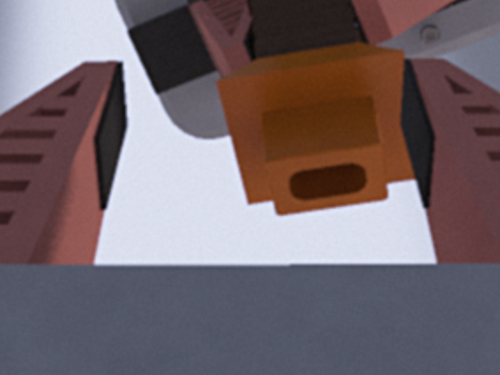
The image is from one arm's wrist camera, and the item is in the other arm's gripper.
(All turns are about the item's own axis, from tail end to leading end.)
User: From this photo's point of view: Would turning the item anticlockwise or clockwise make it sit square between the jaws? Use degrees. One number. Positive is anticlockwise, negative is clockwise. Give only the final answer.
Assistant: 15

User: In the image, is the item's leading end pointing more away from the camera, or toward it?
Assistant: Toward
